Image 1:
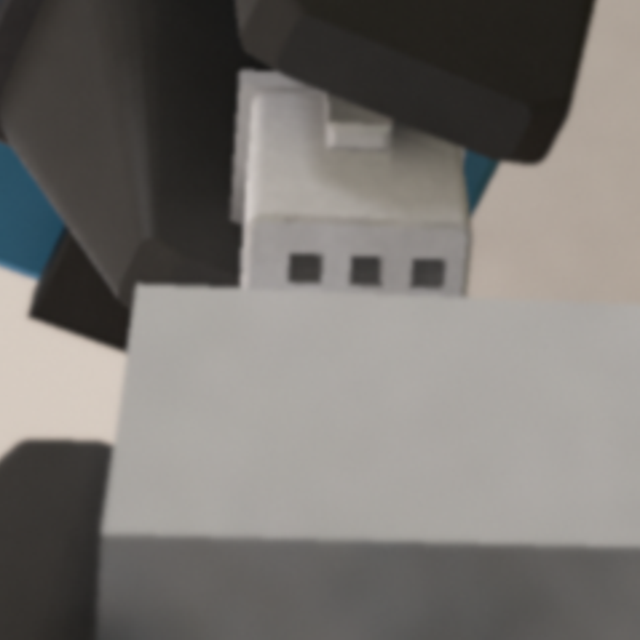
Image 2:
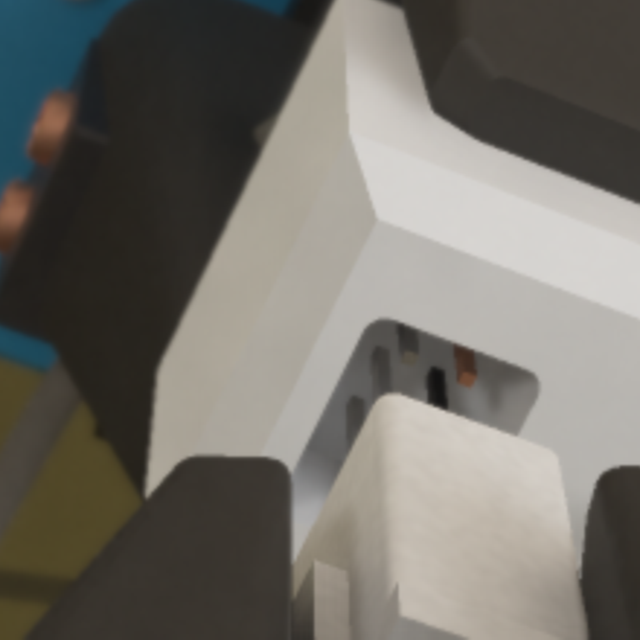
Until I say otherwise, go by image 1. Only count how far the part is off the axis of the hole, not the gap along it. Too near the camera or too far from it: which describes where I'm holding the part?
Too near the camera.
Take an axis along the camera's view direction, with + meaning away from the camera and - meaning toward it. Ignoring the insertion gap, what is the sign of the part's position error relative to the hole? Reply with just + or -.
-
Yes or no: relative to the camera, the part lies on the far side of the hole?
No
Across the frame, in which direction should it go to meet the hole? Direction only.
right
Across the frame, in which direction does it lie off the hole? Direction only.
left
